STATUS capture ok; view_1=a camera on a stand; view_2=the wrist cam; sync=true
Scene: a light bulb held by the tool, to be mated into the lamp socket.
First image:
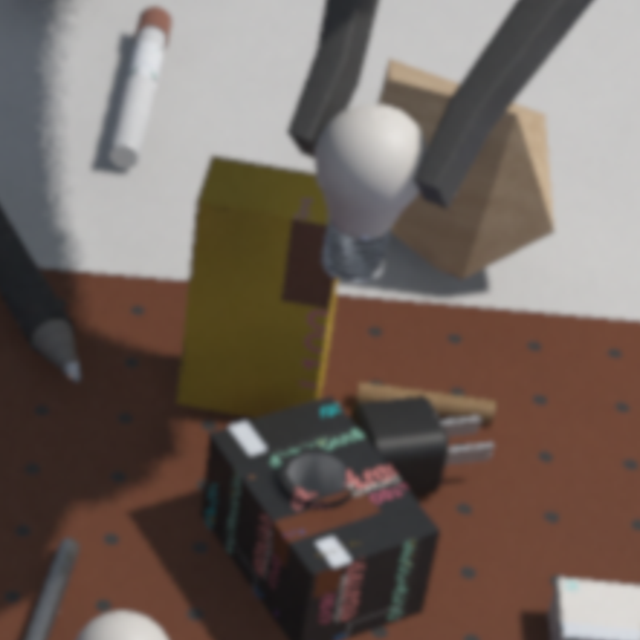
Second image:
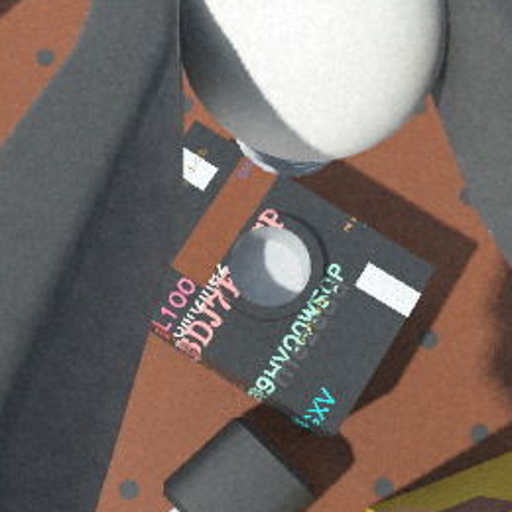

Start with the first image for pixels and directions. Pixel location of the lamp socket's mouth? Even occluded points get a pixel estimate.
[318, 474]
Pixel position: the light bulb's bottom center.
[352, 265]
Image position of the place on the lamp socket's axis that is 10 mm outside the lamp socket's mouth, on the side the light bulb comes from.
[321, 450]
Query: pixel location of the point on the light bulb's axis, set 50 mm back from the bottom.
[379, 117]
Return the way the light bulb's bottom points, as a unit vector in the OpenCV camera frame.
[-0.06, 0.74, 0.67]
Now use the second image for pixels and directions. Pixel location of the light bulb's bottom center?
[291, 121]
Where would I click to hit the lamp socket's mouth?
[269, 265]
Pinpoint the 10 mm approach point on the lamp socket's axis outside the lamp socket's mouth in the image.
[272, 258]
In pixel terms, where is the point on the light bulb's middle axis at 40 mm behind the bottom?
[315, 11]
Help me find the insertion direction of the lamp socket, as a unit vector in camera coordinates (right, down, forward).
[-0.04, 0.38, 0.92]
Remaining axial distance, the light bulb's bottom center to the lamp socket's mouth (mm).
87.9 mm
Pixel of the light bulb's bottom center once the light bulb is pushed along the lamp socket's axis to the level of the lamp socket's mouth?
[256, 236]
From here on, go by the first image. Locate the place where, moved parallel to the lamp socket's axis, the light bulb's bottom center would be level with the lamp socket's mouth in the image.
[316, 490]
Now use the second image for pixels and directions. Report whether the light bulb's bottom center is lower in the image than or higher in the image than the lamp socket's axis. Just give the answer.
Higher
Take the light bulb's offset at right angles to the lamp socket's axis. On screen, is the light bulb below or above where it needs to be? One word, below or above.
above
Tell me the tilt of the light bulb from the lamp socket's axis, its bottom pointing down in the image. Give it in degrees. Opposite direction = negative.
0
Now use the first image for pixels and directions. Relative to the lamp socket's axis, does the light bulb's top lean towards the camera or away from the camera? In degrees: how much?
Towards, 1°
